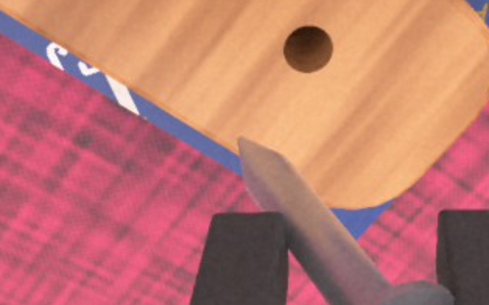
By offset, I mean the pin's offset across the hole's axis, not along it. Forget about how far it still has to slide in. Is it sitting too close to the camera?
No
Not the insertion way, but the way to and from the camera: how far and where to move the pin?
1.9 mm closer to the camera
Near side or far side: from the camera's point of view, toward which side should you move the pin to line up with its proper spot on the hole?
Near side
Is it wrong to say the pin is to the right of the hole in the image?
Yes
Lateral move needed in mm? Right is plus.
9.5 mm
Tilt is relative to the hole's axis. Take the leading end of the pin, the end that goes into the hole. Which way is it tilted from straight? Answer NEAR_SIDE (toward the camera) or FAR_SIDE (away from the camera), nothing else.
NEAR_SIDE
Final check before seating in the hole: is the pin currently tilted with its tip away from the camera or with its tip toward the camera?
It is tilted with its tip 5° toward the camera.
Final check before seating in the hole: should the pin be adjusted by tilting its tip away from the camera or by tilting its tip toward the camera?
It should be adjusted by tilting its tip 5° away from the camera.
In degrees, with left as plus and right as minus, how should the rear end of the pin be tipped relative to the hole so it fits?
+14°
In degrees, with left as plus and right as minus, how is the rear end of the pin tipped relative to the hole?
-14°
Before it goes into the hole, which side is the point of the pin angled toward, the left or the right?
It's angled toward the left.
